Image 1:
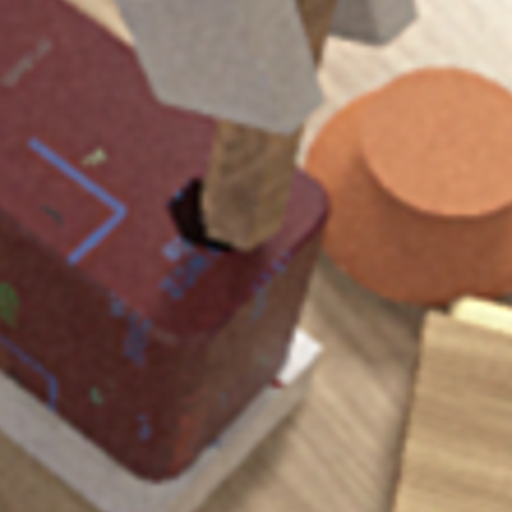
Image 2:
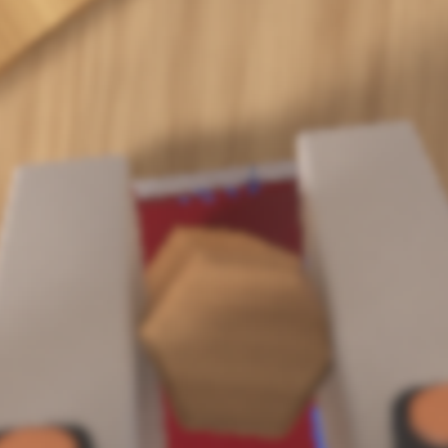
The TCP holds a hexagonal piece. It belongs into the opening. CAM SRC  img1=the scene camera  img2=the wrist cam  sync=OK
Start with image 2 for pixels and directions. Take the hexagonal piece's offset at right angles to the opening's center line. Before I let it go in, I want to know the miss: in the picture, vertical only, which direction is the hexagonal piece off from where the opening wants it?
Up
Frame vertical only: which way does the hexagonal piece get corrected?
Toward the bottom
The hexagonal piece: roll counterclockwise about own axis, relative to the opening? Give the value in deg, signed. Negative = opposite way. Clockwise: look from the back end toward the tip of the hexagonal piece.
-13
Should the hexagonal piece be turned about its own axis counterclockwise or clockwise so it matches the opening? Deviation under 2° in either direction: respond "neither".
counterclockwise
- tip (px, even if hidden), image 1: [240, 217]
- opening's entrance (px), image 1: [211, 213]
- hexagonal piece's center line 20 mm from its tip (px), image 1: [256, 142]
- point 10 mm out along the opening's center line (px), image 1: [219, 177]
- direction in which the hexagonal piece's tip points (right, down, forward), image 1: [-0.04, 0.49, 0.87]
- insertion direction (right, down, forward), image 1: [-0.04, 0.49, 0.87]
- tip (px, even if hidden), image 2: [204, 284]
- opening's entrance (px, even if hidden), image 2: [220, 323]
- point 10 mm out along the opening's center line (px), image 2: [224, 331]
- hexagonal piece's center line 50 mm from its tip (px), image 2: [228, 323]
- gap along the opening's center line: 2 mm
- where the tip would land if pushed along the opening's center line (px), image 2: [203, 282]
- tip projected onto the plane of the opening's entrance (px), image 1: [238, 225]
